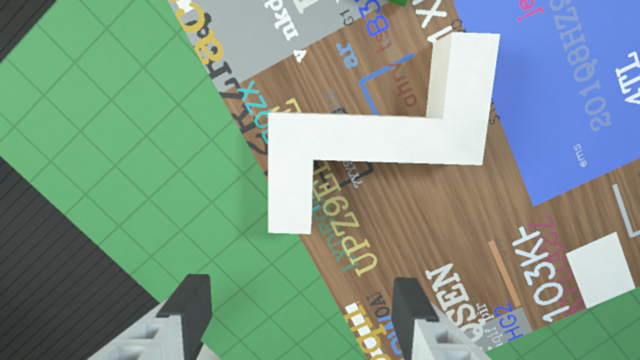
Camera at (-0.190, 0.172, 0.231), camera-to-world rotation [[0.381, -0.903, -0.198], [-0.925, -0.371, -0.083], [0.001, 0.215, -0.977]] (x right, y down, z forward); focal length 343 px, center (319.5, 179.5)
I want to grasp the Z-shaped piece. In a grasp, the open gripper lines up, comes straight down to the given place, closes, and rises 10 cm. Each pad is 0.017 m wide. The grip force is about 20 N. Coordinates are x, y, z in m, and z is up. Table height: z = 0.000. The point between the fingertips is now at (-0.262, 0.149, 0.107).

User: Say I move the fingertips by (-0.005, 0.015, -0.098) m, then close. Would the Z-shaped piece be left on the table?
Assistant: No.

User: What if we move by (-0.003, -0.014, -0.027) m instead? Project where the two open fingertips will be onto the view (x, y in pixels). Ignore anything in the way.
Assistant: (254, 280) and (404, 283)

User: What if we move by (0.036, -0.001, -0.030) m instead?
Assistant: (259, 197) and (414, 200)

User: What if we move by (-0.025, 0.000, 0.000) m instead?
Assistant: (192, 346) and (367, 348)

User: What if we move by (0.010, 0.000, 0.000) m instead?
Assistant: (219, 276) and (402, 279)

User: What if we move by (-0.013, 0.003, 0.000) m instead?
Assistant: (195, 320) and (372, 323)
